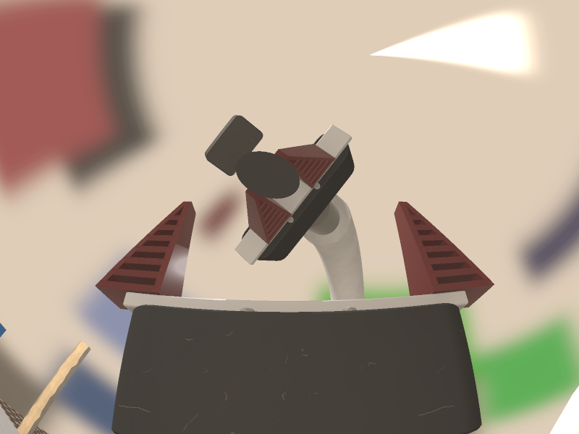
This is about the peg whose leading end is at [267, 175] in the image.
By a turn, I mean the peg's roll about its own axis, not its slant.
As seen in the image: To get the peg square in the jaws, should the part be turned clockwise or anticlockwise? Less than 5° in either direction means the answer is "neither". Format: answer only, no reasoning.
clockwise
